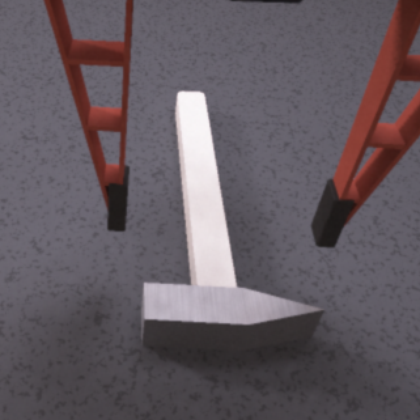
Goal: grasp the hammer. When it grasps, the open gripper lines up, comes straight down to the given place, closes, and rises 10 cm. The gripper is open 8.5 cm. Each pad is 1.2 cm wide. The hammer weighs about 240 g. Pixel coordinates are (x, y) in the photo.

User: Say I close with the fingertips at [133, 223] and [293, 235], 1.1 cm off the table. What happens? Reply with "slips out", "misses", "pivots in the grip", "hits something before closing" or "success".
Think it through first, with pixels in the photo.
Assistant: Way in: clear.
The fingers overlap it by 0.4 cm from their tips.
Width at the pads: 1.7 cm
Once gripped, the pads press on it head-on.
Weight: about 240 g
Center of mass: [210, 295], 4.4 cm horizontally from the middle of where it's gripped
The pads can hold that.
Answer: success
